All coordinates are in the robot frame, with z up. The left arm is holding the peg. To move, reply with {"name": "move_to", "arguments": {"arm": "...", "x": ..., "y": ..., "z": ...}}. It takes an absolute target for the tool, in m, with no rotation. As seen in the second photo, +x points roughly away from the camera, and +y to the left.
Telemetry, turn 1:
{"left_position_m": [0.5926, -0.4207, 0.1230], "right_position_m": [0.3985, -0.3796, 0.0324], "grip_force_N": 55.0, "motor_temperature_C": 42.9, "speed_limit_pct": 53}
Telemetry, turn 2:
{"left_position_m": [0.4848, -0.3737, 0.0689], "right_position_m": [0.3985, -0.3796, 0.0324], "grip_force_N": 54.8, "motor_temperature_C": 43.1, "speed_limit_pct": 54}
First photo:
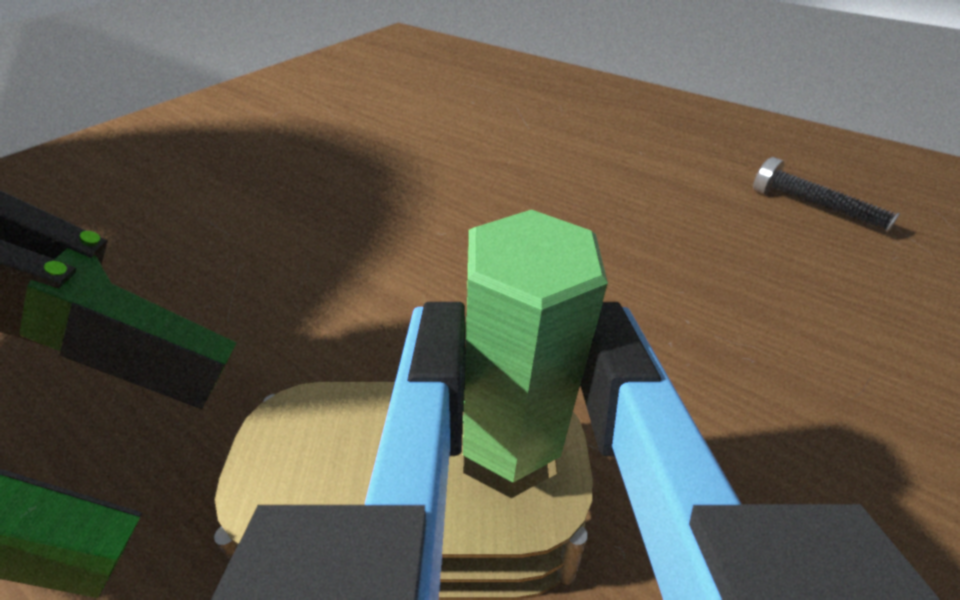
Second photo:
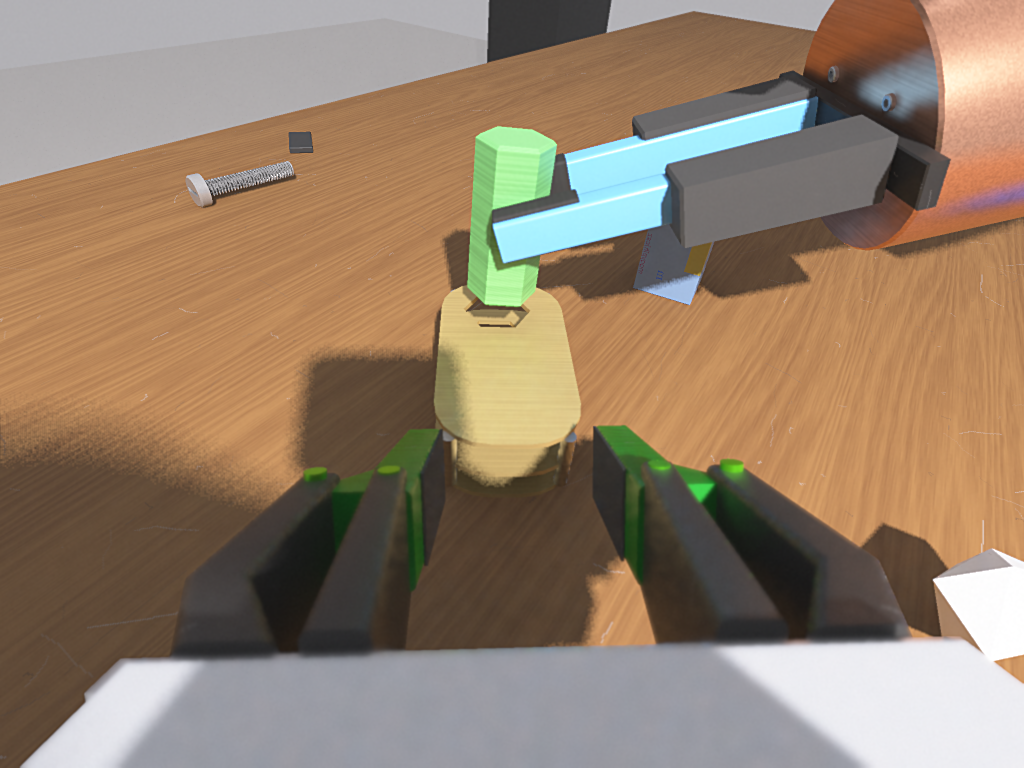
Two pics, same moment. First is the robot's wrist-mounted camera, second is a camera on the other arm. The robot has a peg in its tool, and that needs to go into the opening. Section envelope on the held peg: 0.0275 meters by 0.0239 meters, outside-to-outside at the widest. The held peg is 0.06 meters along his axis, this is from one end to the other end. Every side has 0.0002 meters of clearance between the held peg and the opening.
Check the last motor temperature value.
43.1 C
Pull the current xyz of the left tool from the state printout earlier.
[0.4848, -0.3737, 0.0689]
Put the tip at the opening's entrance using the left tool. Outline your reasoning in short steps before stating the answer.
Now at [0.4848, -0.3737, 0.0689]
Move by [0.0001, 0.0012, -0.0089]
x: 0.4848 + 0.0001 = 0.4849
y: -0.3737 + 0.0012 = -0.3725
z: 0.0689 - 0.0089 = 0.0600
=> {"name": "move_to", "arguments": {"arm": "left", "x": 0.4849, "y": -0.3725, "z": 0.0600}}
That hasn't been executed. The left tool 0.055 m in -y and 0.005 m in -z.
{"name": "move_to", "arguments": {"arm": "left", "x": 0.4848, "y": -0.4287, "z": 0.0639}}
